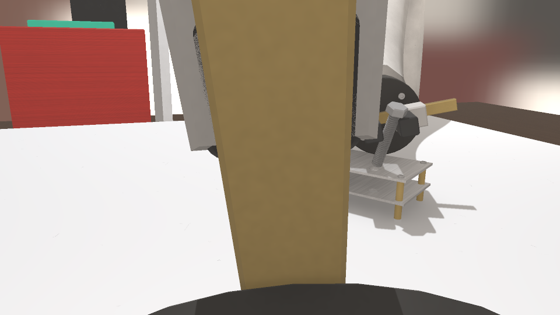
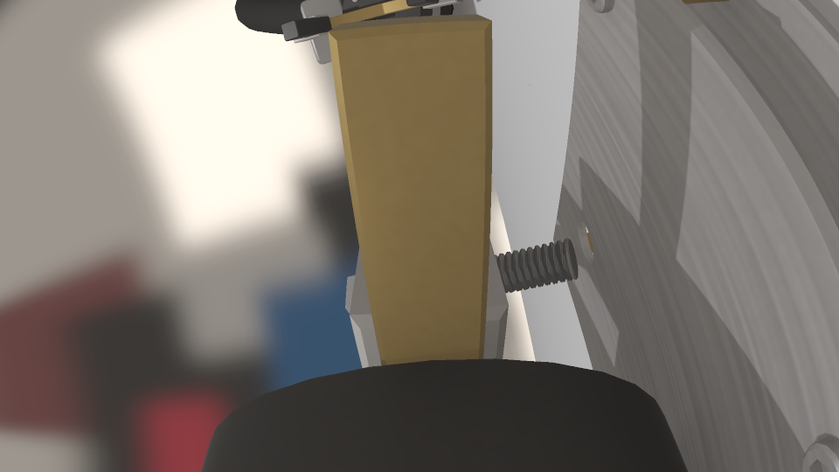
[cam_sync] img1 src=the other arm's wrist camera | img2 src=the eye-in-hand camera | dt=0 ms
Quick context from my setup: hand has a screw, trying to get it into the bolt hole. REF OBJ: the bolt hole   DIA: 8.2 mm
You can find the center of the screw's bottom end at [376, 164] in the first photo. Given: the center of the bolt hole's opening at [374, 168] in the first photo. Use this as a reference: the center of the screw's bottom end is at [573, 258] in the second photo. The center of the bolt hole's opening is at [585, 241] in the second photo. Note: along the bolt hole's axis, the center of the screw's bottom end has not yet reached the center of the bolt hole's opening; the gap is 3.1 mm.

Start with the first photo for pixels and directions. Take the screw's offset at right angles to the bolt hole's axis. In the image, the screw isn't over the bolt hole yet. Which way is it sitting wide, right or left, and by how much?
Right, 1.3 mm
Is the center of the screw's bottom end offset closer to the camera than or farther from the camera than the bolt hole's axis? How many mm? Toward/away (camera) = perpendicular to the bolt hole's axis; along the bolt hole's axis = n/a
Farther, 2.1 mm
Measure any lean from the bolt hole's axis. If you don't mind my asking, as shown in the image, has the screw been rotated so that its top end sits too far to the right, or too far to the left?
Its top end sits 13° too far to the right.
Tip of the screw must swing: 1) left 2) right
2
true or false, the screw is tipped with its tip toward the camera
false
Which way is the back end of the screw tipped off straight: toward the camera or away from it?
The back end is tipped toward the camera.
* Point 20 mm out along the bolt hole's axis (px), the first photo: [376, 142]
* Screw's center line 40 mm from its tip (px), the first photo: [394, 116]
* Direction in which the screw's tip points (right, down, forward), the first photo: [-0.17, 0.81, 0.55]
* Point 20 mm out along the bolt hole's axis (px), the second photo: [481, 269]
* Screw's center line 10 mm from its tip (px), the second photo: [522, 269]
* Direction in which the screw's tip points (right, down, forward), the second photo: [0.85, -0.22, -0.47]
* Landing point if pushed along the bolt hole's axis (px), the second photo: [589, 254]
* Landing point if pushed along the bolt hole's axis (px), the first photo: [376, 168]
